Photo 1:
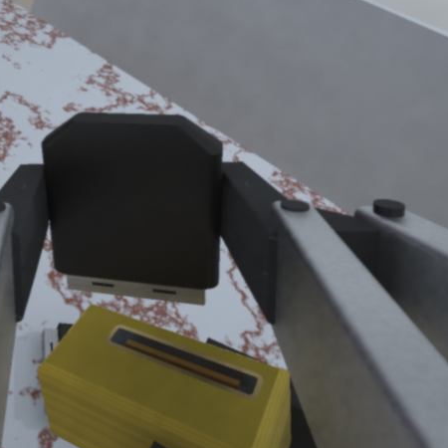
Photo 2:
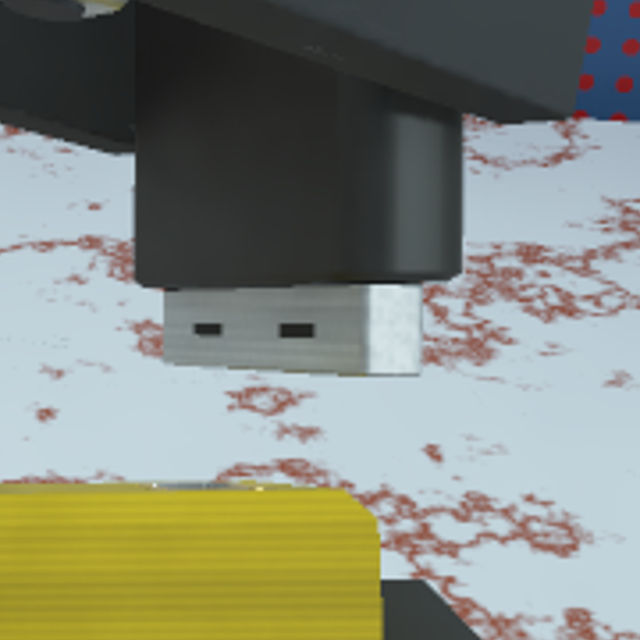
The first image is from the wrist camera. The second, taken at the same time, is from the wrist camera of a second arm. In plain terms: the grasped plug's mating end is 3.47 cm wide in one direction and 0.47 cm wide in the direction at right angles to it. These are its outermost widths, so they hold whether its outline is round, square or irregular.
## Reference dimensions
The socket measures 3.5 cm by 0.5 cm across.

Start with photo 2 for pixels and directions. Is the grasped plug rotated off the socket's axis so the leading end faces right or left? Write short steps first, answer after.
Leading end at [277, 370]
20 mm back along its center line: [280, 106]
If it were straight, that would be at [271, 109]
The difference has a component of 8.4 px right
At about 13.35 px/mm, that's 8.4 / 13.35 = 0.6 mm
Its back end leans asin(0.6 / 20) = 2° that way, so its leading end points left
Answer: Left
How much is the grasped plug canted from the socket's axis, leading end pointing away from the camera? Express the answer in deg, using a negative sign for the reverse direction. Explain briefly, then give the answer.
If it were straight, the grasped plug would be seen about 93° from end-on
It's seen about 88° from end-on
Its back end leans 93 - 88 = 5° towards the camera, so its leading end points away from the camera
Answer: +5
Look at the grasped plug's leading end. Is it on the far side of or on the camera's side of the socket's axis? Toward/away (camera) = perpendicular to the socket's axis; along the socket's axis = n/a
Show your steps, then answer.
Photo 2: leading end at [277, 370], socket at [196, 486]
Photo 1: leading end at [135, 291], socket at [178, 358]
Let g be the gap along the axis, d the offset away from photo 2's camera, and s the offset to the right in photo 2
s ≈ 6.0 mm
In photo 2 it looks 8.7 mm out along the axis: 1.0 g + 0.01 d = 8.7
In photo 1 it looks -9.1 mm across the axis (right is positive): -0.83 d + 0.55 s = -9.1
Solving: g = 8.6 mm, d = 14.9 mm
Answer: Far side
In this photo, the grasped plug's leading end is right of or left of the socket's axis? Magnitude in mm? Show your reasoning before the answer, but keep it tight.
Leading end at [277, 370], socket at [196, 486]
Gap along the axis ≈ 8.5 mm
Pushed straight in, it lands at [280, 482]
Its miss has a component of 84.3 px right
Scale that way ≈ 14.06 px/mm
Offset = 84.3 / 14.06 = 6.0 mm
Answer: 6.0 mm right
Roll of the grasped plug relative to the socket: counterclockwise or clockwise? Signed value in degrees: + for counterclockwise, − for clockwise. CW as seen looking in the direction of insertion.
+20
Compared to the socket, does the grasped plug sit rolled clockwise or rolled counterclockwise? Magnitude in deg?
20° counterclockwise
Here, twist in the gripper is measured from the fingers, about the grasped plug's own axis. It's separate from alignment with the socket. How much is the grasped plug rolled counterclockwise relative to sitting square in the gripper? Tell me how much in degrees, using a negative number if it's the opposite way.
-11
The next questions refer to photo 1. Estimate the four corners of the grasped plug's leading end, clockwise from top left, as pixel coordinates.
[71, 277], [205, 293], [205, 306], [66, 289]
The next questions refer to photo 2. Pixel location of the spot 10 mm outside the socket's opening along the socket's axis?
[192, 340]
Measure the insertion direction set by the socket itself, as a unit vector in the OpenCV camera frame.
[0.01, 1.00, -0.06]
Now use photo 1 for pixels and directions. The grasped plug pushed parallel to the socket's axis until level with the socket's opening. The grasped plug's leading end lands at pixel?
[138, 318]
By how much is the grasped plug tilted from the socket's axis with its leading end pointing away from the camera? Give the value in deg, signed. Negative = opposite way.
+1
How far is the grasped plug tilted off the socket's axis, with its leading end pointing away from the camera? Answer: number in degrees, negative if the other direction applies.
+1
